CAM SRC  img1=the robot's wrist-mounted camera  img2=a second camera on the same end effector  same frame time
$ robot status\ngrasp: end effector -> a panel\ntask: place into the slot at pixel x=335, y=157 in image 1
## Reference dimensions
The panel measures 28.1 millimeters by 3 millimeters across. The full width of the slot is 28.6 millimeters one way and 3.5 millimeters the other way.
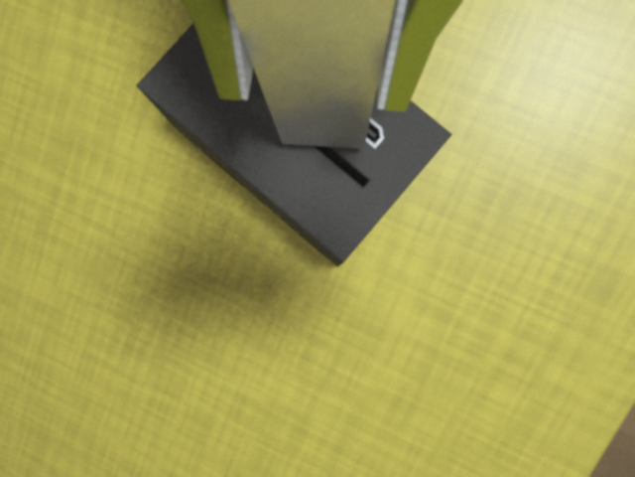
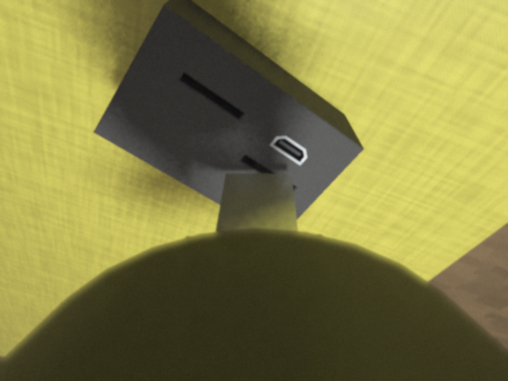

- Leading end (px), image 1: (323, 141)
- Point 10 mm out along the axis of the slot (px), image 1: (337, 150)
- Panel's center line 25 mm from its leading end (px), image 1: (321, 117)
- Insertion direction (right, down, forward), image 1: [0.00, 0.09, 1.00]
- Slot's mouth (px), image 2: (269, 174)
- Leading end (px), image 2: (258, 176)
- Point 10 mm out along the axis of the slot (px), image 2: (270, 185)
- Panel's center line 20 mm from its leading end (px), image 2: (257, 201)
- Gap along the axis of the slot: 0.0075 m
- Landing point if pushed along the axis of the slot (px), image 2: (258, 168)
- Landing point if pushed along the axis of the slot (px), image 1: (323, 147)
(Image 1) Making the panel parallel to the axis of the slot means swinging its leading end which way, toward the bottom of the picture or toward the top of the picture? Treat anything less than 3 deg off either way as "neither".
neither
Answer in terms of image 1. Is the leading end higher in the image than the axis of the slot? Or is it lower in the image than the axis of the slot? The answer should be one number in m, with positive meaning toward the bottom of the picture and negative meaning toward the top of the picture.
-0.0037
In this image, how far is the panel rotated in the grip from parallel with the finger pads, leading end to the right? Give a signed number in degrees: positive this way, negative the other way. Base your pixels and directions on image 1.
2
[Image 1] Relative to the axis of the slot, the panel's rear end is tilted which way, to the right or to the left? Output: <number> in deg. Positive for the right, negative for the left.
-2
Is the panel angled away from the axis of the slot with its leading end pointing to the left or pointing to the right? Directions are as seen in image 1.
Right
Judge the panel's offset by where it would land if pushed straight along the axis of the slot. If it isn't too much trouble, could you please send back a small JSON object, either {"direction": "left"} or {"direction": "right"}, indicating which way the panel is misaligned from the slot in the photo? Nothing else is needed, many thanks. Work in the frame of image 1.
{"direction": "left"}
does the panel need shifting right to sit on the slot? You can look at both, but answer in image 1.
yes
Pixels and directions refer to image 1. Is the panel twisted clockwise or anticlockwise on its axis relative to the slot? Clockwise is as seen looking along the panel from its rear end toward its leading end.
Anticlockwise
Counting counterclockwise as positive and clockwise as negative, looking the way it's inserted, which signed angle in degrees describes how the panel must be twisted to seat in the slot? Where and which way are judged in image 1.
-36°
